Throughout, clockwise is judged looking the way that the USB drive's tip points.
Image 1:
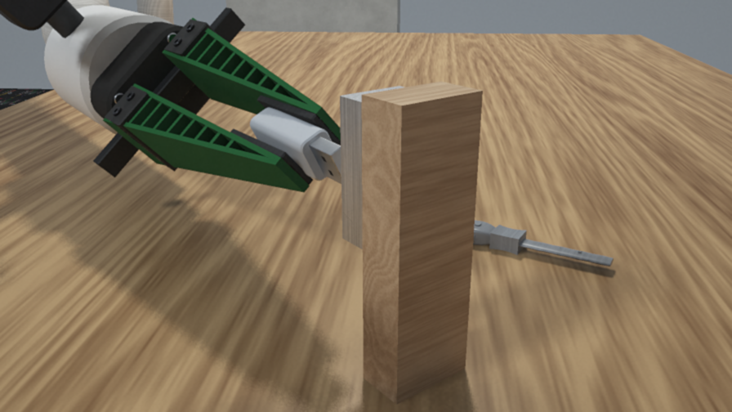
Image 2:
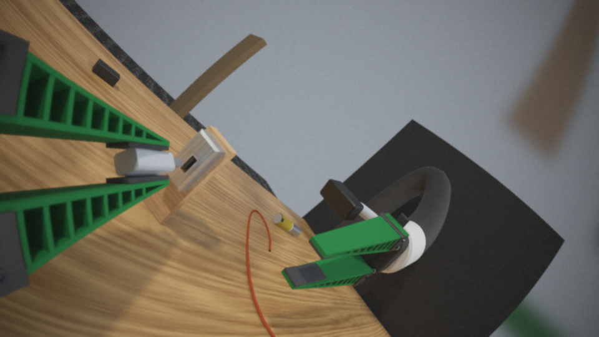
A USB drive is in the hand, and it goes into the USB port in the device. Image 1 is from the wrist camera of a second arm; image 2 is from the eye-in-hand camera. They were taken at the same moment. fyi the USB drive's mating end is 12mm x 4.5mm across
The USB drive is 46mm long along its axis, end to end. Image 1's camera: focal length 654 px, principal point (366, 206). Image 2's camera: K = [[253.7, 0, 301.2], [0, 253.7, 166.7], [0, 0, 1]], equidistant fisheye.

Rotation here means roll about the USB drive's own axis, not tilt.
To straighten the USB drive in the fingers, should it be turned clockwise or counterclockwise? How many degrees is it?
15° clockwise
